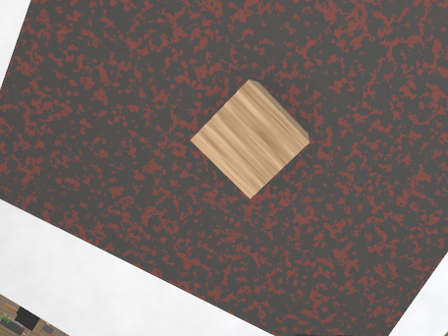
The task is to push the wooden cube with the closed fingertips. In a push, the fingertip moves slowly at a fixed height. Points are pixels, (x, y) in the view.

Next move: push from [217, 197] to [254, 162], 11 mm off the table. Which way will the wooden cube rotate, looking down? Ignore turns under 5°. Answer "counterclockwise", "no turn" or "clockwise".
counterclockwise
